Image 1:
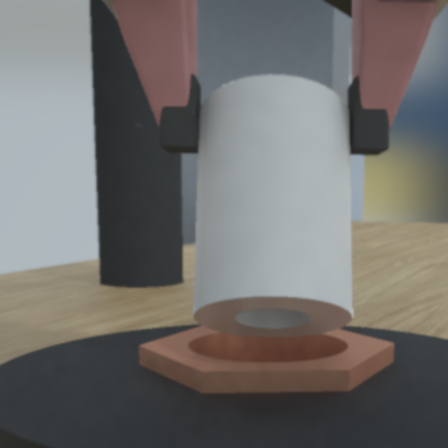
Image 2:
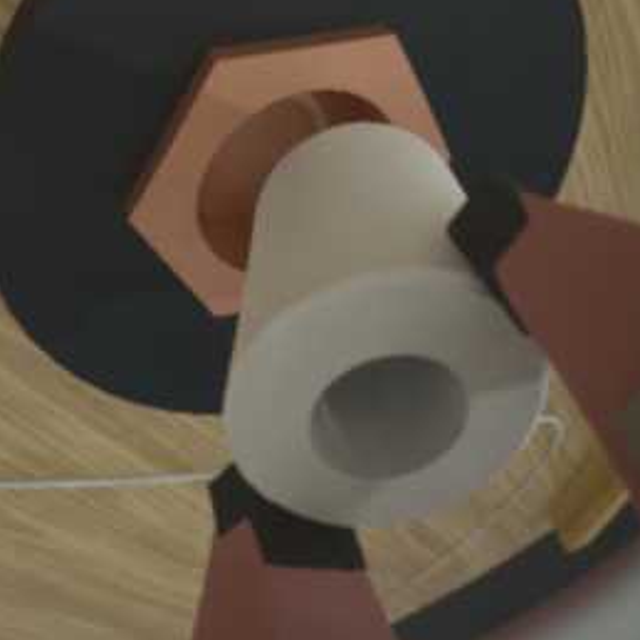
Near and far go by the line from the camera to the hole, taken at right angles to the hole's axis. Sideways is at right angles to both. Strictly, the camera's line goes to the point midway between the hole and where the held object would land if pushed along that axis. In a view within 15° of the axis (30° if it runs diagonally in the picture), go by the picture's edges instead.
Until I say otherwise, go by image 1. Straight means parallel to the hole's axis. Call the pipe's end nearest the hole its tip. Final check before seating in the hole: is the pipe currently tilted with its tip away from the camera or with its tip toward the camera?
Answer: It is tilted with its tip 25° toward the camera.
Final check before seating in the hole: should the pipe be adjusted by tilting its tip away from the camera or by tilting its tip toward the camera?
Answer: It should be adjusted by tilting its tip 25° away from the camera.
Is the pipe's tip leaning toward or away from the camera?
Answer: It's leaning toward the camera.
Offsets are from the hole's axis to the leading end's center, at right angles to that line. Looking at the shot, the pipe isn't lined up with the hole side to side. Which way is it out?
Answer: Right
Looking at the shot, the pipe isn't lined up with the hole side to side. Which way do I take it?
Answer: Left
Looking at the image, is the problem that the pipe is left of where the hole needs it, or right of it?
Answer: It's right of it.
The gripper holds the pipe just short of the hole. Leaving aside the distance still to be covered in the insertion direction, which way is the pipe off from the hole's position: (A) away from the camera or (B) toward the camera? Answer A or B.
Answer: B
